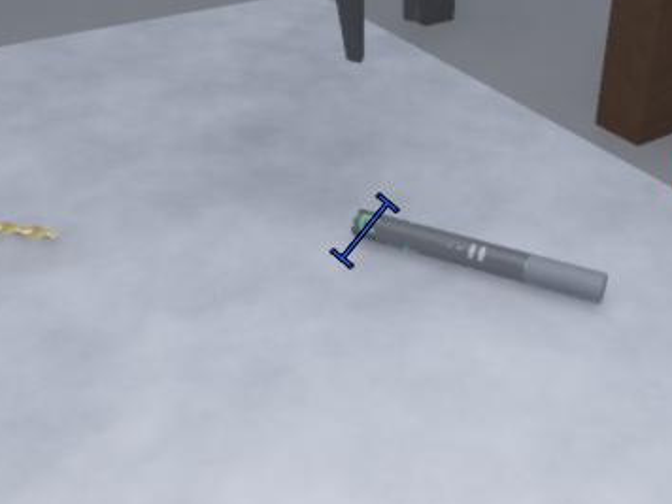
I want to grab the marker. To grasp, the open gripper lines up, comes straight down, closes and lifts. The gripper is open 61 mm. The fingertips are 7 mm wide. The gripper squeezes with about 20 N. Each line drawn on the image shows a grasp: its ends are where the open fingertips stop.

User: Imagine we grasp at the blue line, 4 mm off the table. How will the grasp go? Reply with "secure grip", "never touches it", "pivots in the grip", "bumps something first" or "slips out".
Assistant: secure grip
